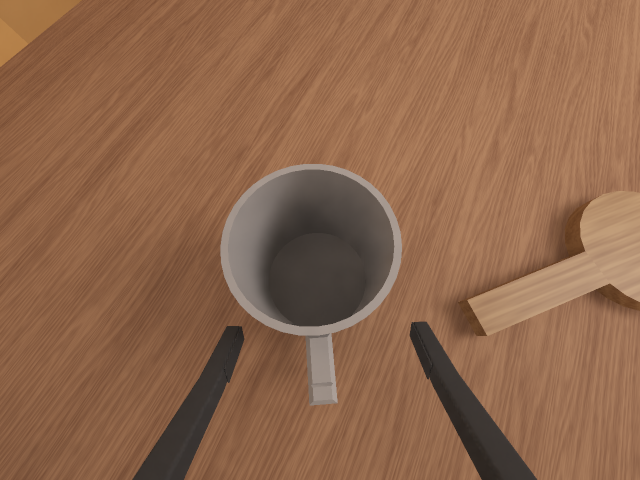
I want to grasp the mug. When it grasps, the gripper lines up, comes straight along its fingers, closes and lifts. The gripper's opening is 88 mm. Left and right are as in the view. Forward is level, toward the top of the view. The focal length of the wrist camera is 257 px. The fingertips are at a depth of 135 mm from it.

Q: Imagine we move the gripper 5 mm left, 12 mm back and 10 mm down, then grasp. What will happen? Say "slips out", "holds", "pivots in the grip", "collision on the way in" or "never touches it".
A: holds

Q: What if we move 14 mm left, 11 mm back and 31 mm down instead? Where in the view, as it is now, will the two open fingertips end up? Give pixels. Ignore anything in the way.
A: (234, 350) and (373, 347)

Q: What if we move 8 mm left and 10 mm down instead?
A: (235, 332) and (390, 329)

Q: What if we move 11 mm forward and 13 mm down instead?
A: (251, 313) and (401, 309)

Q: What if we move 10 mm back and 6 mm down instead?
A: (244, 352) and (409, 348)

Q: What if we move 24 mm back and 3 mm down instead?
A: (240, 383) and (414, 379)

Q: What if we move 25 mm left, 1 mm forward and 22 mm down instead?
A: (214, 330) and (357, 326)

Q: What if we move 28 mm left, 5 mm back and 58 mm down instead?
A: (228, 340) and (347, 337)
